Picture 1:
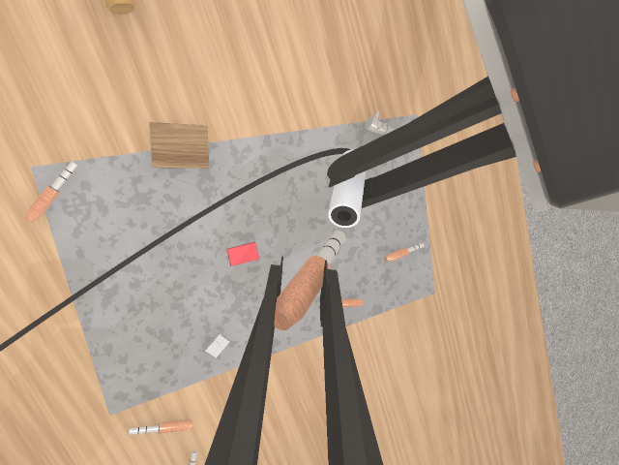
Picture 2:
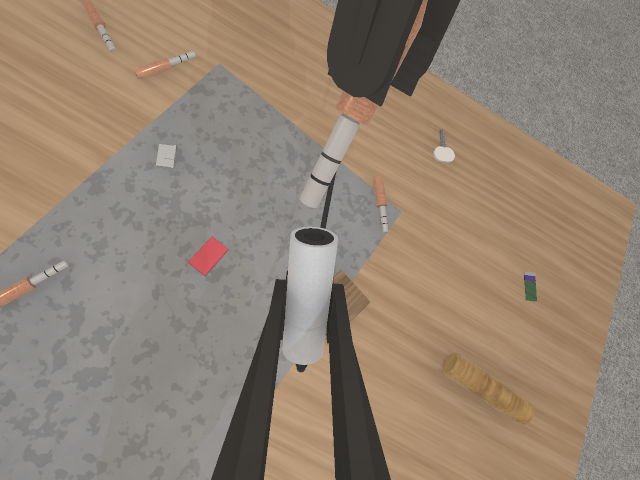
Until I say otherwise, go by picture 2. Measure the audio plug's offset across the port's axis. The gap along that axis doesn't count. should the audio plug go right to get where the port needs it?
yes

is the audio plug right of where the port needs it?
no

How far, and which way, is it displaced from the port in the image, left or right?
3 mm left

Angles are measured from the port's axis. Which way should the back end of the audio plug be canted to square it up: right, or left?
It should be canted left.

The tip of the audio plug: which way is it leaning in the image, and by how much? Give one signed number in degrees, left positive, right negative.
20°

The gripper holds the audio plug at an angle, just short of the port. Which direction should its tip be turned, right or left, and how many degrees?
Right, 20 degrees

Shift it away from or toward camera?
Toward

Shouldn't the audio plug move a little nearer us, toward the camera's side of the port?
Yes

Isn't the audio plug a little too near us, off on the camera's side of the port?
No
